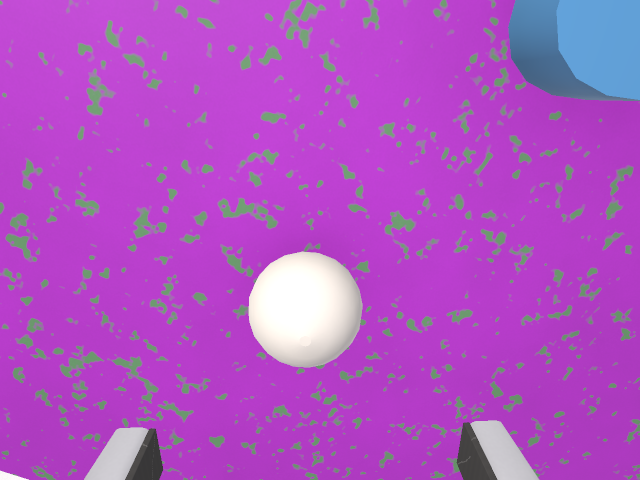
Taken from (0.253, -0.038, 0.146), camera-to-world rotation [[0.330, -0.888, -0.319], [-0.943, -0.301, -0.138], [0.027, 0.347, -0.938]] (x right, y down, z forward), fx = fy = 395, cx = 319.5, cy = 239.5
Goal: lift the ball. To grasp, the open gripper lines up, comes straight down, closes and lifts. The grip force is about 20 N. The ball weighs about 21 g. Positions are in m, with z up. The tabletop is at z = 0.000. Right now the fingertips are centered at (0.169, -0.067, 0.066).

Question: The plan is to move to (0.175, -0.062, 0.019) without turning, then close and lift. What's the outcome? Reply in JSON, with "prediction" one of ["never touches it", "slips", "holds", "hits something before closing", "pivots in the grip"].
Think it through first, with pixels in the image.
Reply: Open fingertips: (196, 328) and (409, 325)
Their height above the table: 0.019 m
Way in: clear.
The fingers overlap it by 0.022 m from their tips.
Width at the pads: 0.040 m
Once gripped, the pads press on it about 10° from head-on.
Weight: about 21 g
Center of mass: (305, 307), 0.009 m horizontally from the middle of where it's gripped
The pads can hold that.
Answer: {"prediction": "holds"}

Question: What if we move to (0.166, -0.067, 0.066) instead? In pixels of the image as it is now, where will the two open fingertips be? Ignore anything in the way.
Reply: (157, 456) and (454, 450)

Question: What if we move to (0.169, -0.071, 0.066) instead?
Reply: (176, 452) and (474, 446)

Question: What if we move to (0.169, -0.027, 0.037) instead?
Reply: (67, 343) and (317, 340)

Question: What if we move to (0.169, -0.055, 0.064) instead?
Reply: (121, 431) and (419, 425)

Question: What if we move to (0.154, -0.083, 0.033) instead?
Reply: (228, 411) and (446, 407)
